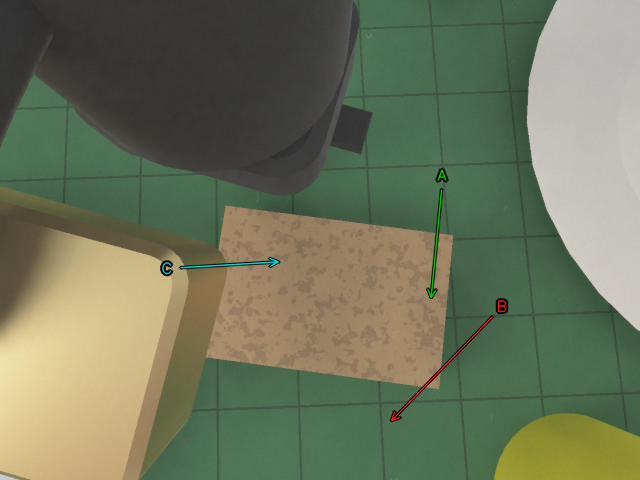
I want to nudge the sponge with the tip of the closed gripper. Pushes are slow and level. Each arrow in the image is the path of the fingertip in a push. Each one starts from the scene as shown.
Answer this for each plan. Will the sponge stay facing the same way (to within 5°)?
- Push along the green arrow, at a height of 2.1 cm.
No.
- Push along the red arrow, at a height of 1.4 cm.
No.
